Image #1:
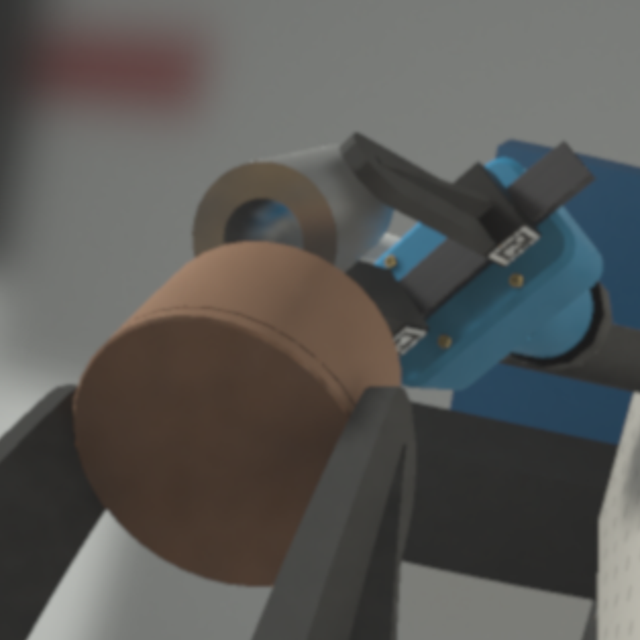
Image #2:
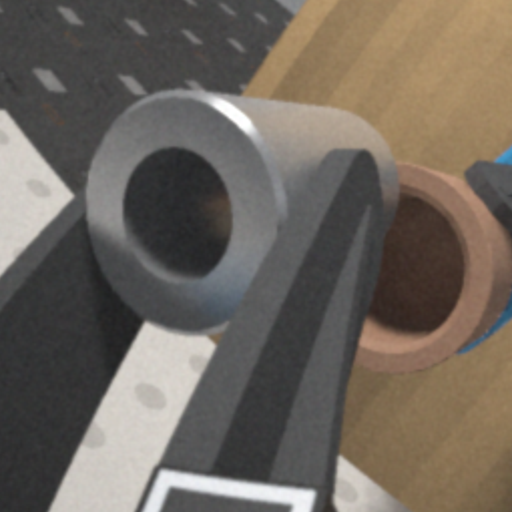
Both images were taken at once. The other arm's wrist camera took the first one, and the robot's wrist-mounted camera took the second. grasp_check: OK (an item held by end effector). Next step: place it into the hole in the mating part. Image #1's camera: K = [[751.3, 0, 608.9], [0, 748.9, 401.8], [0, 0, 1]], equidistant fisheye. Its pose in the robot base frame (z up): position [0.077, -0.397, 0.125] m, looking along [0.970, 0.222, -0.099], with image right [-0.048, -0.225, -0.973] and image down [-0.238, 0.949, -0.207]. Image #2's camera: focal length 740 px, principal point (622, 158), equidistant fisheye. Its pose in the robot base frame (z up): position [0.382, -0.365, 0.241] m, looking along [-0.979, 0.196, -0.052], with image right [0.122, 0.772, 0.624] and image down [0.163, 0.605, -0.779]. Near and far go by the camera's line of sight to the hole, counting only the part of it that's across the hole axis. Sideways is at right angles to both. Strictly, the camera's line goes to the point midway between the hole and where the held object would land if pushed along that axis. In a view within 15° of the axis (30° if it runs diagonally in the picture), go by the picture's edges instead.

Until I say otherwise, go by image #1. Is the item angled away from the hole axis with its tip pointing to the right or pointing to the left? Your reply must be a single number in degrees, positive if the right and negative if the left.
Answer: -7

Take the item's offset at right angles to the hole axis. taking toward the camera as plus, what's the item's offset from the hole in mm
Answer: +9 mm

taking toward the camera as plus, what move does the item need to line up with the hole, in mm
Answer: -9 mm

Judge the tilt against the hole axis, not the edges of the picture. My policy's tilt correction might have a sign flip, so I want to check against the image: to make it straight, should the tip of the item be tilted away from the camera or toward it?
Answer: The tip should be tilted away from the camera.
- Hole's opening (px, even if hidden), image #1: (269, 370)
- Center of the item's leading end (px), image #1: (262, 241)
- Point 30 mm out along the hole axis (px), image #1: (308, 307)
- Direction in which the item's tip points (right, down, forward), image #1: [0.08, 0.38, -0.92]
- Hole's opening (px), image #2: (388, 268)
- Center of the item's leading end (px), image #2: (324, 187)
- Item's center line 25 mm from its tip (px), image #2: (279, 195)
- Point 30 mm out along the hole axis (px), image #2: (340, 274)
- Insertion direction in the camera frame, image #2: [0.02, 0.10, 0.99]
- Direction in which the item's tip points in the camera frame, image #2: [-0.06, -0.02, 1.00]
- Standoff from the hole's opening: 24 mm
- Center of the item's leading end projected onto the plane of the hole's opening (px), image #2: (364, 193)
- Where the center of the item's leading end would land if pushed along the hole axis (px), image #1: (221, 284)
